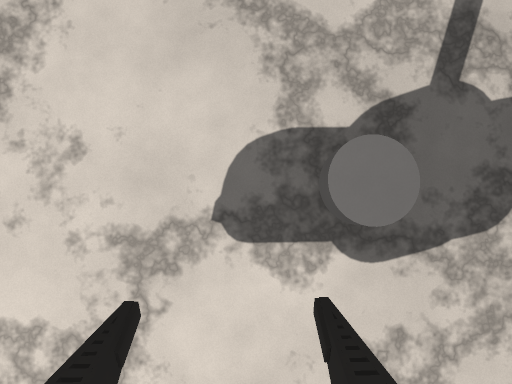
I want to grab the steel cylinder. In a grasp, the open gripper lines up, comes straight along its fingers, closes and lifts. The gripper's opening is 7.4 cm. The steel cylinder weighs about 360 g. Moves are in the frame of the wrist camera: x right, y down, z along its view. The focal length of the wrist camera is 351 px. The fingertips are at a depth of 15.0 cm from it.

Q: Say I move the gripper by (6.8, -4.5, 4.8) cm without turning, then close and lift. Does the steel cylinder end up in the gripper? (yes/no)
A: yes
